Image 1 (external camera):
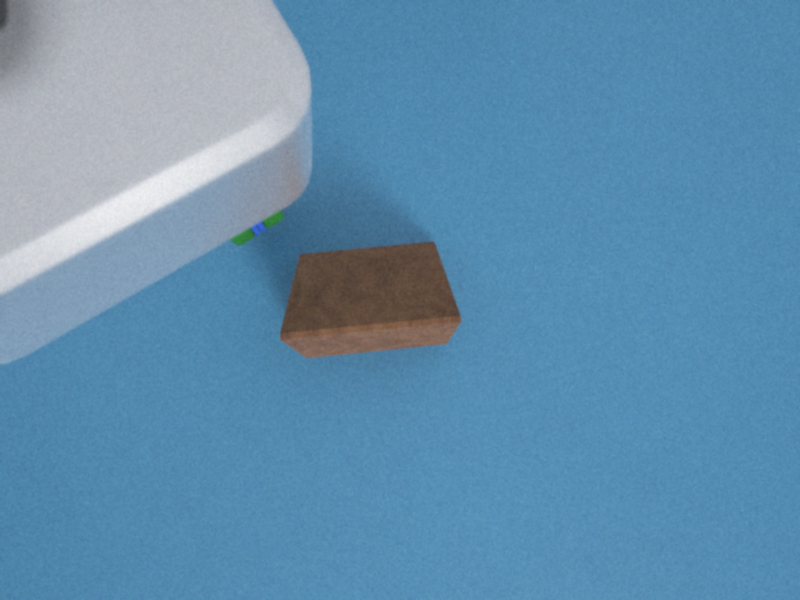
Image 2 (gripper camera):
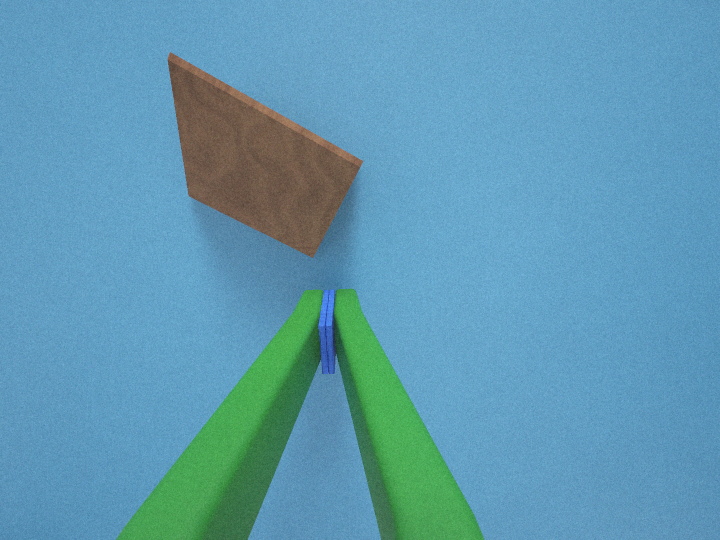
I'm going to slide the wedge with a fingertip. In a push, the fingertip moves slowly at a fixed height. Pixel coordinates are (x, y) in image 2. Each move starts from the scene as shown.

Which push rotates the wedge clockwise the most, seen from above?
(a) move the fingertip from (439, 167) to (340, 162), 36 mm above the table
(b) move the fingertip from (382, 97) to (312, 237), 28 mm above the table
(b)

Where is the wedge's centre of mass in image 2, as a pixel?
(272, 165)

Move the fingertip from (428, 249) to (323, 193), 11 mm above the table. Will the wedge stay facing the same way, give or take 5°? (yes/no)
yes
